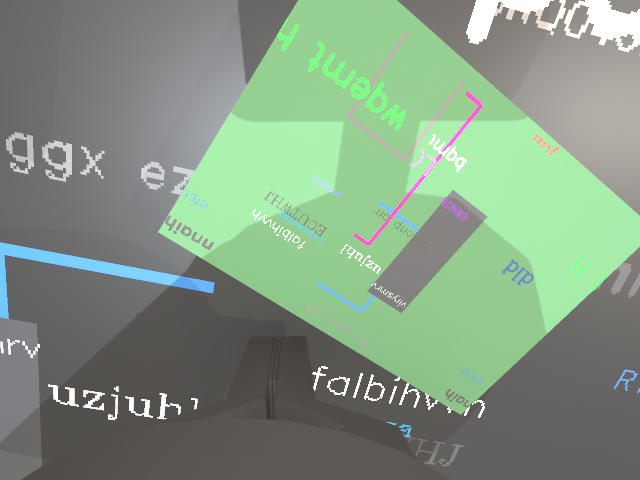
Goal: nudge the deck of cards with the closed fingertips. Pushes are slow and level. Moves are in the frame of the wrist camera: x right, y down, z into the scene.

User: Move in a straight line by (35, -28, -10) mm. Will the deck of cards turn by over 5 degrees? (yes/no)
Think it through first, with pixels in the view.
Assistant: The push goes from (279, 366) to (401, 276).
In the view, it goes mostly right.
The center of mass is at (401, 219).
The push's line passes below the center of mass.
Pushing right, below the center of mass, turns it counterclockwise.
Answer: yes
